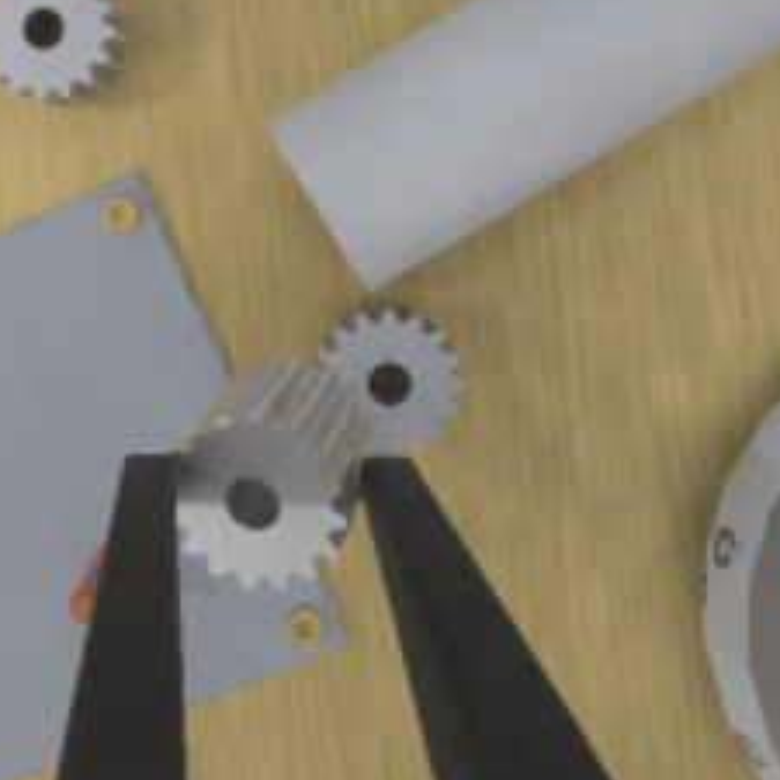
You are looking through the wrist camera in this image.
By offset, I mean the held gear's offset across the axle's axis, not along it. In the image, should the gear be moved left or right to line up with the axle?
Left
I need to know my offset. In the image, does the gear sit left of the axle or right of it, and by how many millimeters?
Right of it, 30.4 mm
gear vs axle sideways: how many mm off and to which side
30.4 mm, right
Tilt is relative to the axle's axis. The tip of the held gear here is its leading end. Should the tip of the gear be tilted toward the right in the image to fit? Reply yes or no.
no
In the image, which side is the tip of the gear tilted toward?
Right
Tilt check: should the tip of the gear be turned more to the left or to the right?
left
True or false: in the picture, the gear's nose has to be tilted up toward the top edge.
False
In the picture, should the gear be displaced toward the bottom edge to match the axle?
Yes
